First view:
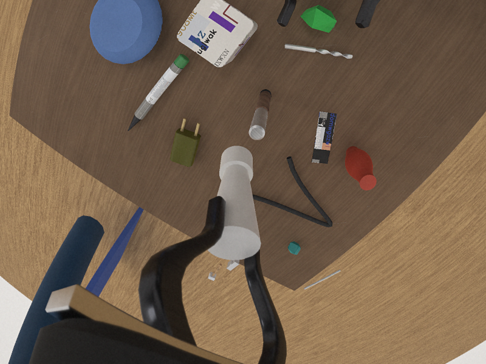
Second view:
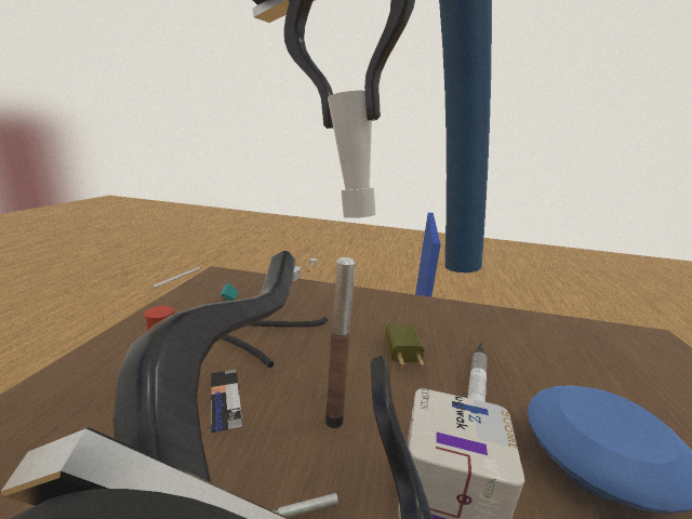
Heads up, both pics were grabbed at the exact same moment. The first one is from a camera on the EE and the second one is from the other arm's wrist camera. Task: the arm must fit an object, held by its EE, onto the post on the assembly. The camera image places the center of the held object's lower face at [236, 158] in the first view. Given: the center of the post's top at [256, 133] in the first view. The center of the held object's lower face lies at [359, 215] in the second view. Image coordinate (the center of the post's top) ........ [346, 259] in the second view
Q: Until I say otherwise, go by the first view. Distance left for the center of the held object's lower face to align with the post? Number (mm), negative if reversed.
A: -8.6
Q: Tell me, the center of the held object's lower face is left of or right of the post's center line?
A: Left
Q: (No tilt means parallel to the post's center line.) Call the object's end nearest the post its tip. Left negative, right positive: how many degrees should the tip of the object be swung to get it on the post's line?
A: 8°
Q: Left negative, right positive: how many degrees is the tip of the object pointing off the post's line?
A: -8°
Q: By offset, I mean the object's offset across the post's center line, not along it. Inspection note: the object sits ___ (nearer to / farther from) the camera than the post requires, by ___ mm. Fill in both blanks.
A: Farther from, 11.4 mm
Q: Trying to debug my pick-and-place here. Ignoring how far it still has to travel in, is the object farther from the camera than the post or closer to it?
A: Farther
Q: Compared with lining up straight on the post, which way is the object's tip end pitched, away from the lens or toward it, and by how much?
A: Toward the lens, 7°
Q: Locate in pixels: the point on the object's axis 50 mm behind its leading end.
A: [234, 211]
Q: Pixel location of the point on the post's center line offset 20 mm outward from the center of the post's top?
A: [254, 143]
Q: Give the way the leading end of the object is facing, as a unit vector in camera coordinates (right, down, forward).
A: [0.01, -0.64, 0.77]
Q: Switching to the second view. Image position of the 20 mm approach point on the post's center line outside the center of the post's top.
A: [348, 229]
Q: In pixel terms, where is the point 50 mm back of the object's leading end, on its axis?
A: [353, 135]
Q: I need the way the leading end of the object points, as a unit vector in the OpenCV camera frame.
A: [0.09, 0.96, 0.26]
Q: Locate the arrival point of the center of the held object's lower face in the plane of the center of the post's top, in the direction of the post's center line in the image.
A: [356, 254]
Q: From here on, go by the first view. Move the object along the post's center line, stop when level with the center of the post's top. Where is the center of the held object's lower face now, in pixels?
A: [242, 143]
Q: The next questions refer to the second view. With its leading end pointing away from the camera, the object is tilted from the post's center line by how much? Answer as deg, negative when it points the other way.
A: -5
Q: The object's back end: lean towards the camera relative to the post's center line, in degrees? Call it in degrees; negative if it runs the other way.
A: -5
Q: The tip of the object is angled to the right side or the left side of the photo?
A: It is angled to the right side.
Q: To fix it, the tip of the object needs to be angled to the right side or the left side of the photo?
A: It needs to be angled to the left side.
